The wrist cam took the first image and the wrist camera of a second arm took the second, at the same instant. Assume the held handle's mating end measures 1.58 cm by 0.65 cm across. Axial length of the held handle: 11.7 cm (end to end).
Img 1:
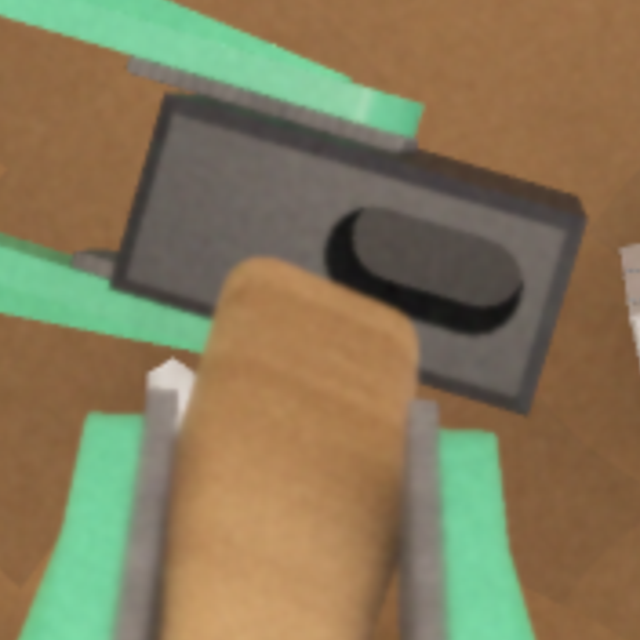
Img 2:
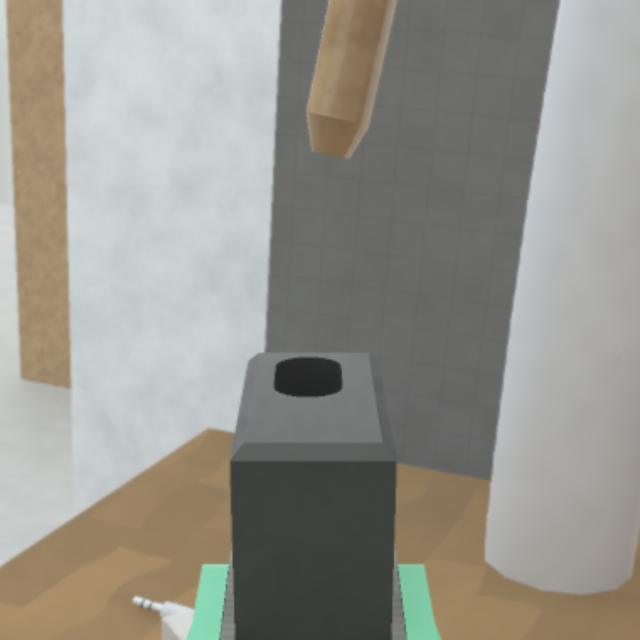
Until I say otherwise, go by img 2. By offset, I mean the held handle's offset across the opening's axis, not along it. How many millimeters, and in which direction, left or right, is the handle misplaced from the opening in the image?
3 mm, right
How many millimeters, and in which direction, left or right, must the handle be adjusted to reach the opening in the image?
3 mm, left
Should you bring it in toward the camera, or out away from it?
Out away from it
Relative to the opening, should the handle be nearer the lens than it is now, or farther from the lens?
Farther
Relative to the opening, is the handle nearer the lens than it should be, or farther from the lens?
Nearer
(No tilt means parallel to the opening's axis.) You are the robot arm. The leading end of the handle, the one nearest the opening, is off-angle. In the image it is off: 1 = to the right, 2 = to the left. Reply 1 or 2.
2
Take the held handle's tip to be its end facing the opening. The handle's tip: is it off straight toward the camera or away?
Toward, by 6°.
